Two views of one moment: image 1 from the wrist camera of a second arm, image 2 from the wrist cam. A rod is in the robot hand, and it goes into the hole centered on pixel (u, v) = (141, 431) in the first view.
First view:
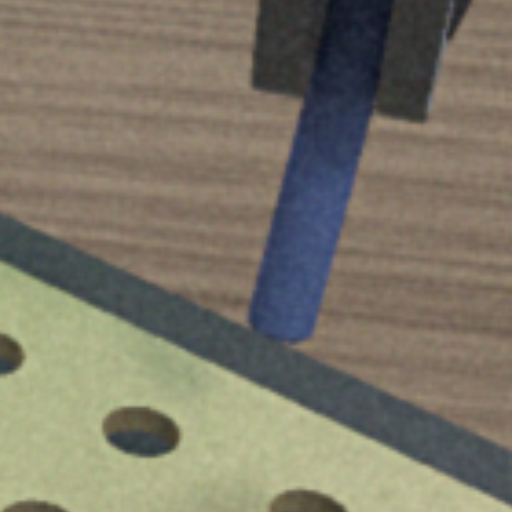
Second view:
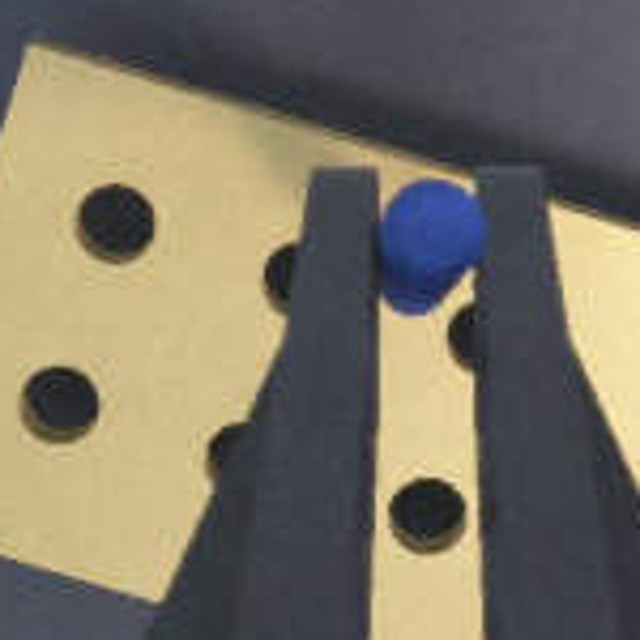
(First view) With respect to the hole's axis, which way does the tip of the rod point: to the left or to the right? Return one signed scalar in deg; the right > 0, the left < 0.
-3
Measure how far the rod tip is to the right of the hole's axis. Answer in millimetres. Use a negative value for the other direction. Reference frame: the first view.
11.2
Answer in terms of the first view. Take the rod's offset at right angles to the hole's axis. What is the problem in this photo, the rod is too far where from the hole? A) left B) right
B
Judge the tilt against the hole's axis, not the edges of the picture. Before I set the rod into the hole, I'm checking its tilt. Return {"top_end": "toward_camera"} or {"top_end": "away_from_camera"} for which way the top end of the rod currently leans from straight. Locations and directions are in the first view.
{"top_end": "away_from_camera"}
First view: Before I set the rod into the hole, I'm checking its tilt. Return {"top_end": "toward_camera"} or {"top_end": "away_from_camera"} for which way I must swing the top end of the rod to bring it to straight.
{"top_end": "toward_camera"}
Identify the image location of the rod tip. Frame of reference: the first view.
(276,335)
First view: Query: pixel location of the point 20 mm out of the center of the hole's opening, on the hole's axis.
(167,275)
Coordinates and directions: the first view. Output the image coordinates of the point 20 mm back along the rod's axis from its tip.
(328,142)
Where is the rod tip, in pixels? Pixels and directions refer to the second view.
(413,279)
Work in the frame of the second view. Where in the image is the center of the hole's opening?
(301,281)
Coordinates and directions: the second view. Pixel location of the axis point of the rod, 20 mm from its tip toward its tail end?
(419,263)
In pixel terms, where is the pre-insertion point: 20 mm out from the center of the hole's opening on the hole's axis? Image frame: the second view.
(286,364)
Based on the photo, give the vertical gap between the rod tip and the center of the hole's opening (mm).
12.6
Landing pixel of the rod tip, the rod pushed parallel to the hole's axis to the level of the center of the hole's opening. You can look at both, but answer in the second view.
(412,233)
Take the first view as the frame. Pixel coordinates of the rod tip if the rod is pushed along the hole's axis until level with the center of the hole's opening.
(256,432)
